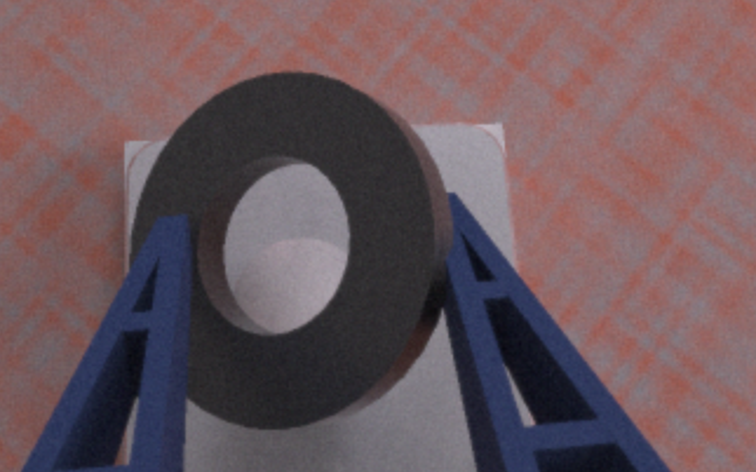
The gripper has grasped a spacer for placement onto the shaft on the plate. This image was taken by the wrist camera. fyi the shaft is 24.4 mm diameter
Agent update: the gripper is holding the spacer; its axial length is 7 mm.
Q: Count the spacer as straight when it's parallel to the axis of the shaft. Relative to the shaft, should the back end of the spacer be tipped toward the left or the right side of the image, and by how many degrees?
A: Toward the right side, 29 degrees
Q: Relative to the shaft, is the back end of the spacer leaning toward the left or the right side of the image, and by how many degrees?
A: Toward the left side, 29 degrees
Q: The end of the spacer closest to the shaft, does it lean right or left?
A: It leans right.
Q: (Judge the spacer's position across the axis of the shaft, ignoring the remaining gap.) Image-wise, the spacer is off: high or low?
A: High
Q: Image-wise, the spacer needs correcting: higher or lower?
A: Lower
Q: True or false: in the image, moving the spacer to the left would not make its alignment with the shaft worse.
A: False
